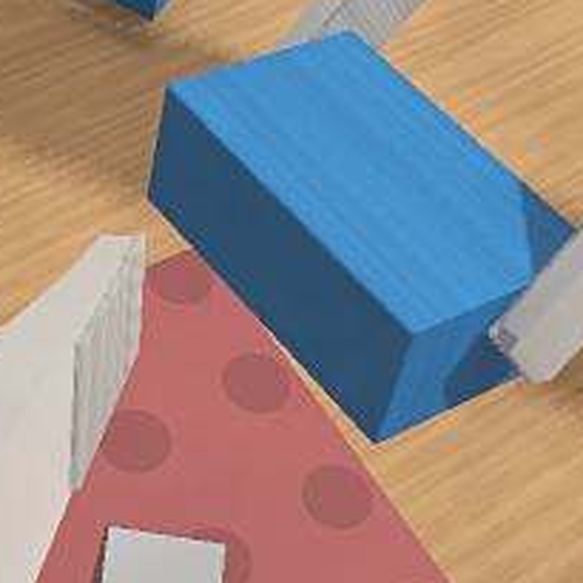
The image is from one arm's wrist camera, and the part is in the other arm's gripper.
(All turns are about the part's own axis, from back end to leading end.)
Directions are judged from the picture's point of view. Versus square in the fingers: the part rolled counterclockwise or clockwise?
Clockwise

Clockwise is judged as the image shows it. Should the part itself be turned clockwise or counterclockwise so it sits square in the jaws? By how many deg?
9.4° counterclockwise
